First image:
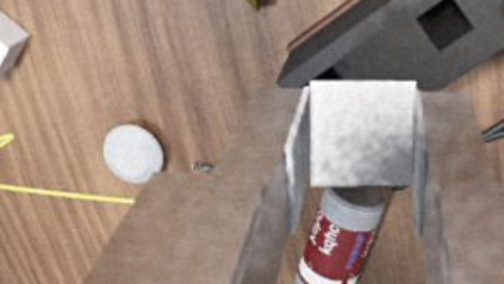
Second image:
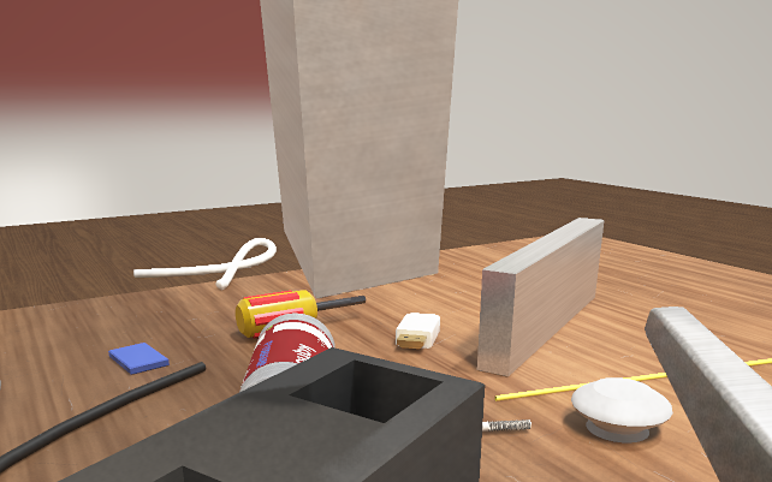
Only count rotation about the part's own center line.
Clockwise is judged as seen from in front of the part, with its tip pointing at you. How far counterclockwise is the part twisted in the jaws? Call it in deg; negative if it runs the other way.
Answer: -1
